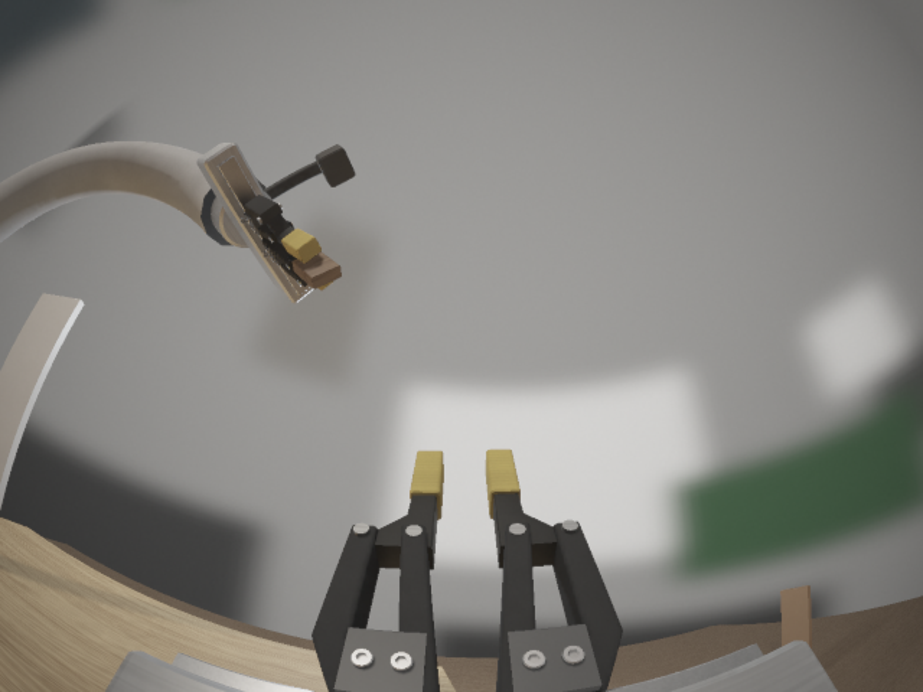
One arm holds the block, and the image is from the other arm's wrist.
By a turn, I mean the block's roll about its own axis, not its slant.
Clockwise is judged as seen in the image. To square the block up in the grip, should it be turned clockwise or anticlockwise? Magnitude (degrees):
17° anticlockwise
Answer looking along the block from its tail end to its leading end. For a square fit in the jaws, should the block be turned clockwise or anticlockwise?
clockwise
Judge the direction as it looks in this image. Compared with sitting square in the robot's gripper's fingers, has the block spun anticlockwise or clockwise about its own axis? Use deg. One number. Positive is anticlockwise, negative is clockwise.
-17
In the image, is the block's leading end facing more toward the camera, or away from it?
toward
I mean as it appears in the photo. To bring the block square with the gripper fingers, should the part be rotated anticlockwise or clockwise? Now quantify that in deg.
17° anticlockwise
